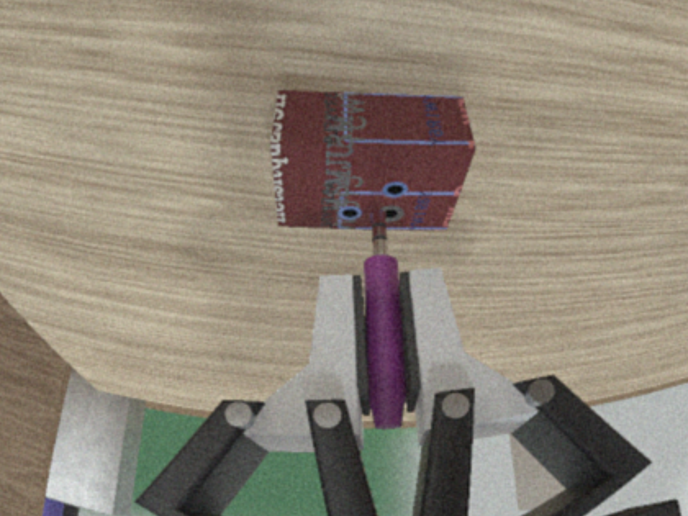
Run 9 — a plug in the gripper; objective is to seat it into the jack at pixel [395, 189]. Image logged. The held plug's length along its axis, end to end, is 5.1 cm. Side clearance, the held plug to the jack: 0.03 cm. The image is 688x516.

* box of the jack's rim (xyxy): [386, 184, 403, 194]
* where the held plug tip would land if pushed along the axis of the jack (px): (377, 199)

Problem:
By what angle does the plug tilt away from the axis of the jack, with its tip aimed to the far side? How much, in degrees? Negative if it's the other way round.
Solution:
0
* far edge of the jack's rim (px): (395, 194)

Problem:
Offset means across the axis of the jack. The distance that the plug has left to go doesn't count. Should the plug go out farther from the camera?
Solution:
No
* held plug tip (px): (378, 211)
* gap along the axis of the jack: 3.6 mm

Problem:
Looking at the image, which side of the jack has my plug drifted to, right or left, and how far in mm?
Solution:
Left, 4.4 mm

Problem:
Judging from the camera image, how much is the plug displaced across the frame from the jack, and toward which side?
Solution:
4.4 mm toward the left
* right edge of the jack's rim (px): (403, 189)
